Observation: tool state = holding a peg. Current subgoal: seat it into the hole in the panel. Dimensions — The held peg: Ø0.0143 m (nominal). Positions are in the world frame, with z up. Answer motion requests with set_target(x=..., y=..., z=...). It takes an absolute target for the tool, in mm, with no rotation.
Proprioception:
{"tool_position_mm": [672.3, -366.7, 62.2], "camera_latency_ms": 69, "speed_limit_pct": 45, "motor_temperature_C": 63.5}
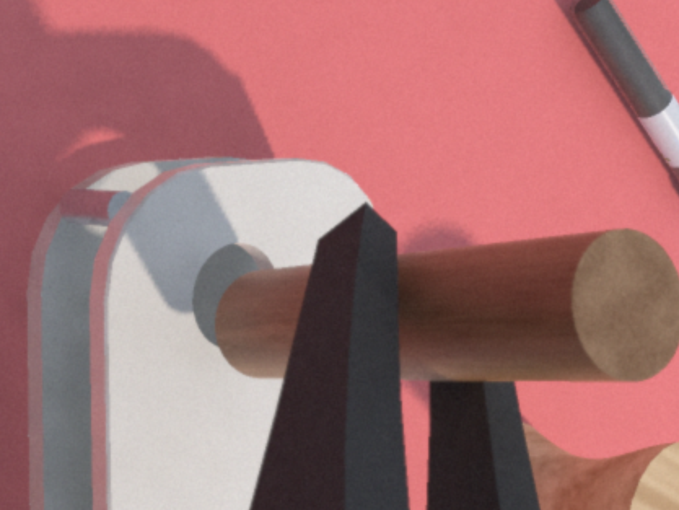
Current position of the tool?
[672.3, -366.7, 62.2]

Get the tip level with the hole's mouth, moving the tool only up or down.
set_target(x=672.3, y=-366.7, z=53.7)

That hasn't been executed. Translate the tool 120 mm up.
set_target(x=672.3, y=-366.7, z=182.2)

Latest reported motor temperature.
63.5 C
